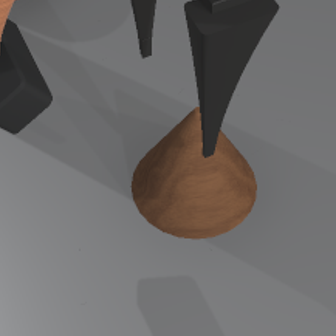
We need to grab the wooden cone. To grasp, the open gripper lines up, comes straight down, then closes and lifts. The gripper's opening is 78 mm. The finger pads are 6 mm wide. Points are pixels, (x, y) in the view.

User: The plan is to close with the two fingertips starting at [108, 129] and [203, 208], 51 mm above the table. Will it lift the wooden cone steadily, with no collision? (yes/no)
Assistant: no
